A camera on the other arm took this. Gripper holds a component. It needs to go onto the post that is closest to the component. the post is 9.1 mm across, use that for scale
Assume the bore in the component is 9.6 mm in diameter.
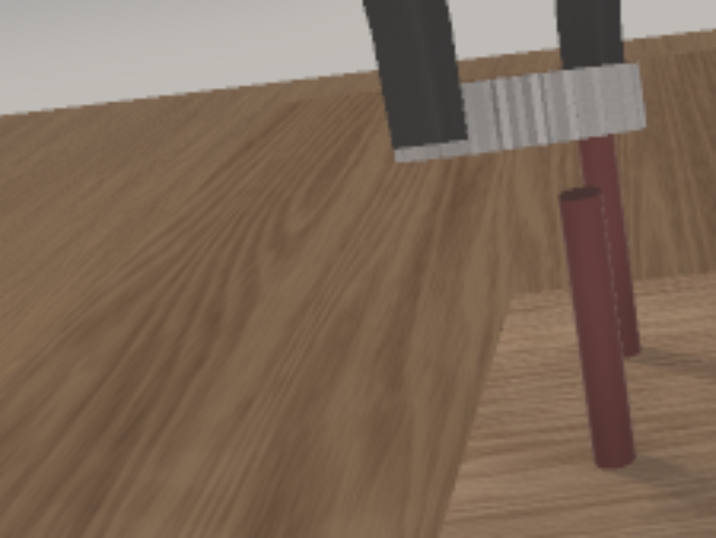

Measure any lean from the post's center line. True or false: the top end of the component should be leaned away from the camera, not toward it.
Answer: False
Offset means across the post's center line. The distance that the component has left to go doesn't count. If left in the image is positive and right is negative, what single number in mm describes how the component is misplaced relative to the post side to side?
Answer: +10 mm
